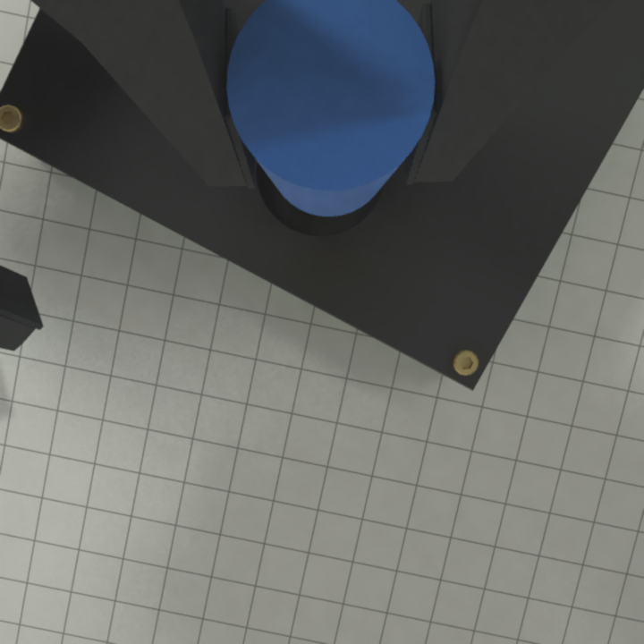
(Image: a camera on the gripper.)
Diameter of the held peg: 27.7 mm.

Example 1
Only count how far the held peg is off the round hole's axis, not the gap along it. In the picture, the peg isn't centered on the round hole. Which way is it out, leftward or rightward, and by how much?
Rightward, 2 mm

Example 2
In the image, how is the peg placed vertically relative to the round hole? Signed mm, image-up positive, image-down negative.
+2 mm

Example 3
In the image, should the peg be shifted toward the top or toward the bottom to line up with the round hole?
Toward the bottom
